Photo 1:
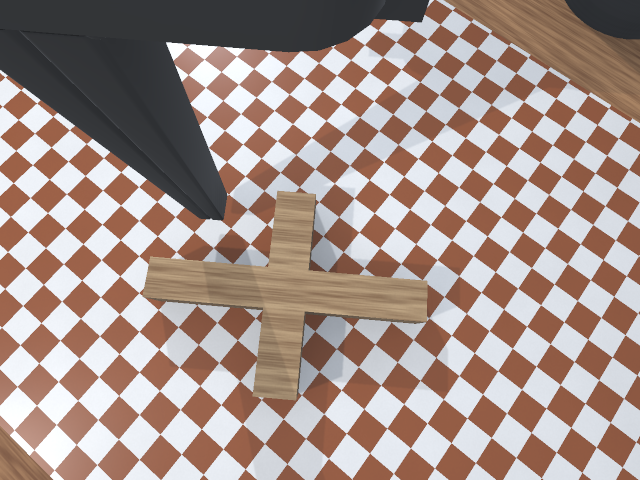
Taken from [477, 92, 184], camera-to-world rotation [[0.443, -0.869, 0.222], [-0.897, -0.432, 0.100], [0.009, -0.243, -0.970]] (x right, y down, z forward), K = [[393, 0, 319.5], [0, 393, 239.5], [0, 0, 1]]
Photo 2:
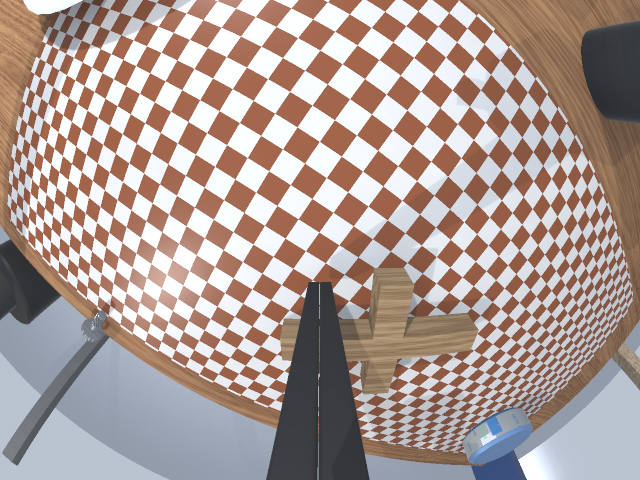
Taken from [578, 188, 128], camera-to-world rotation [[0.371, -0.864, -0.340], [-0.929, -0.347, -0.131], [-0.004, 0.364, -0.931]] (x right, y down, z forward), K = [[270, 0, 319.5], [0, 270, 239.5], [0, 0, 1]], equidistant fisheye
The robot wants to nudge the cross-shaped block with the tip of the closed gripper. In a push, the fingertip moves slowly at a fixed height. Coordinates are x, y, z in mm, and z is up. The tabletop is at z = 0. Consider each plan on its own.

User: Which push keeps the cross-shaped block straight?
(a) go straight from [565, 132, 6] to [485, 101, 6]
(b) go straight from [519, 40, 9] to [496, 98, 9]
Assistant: (b)

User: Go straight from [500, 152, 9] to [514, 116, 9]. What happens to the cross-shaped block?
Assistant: It slides, and turns clockwise by about 20° (seen from above).

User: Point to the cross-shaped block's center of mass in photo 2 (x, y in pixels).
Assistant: [382, 339]

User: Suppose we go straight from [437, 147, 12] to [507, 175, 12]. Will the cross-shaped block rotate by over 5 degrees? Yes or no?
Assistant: Yes

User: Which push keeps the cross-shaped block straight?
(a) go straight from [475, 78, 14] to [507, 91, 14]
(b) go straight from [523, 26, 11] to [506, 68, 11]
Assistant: (b)

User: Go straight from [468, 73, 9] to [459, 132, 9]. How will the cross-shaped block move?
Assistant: It slides, and turns clockwise by about 45° (seen from above).
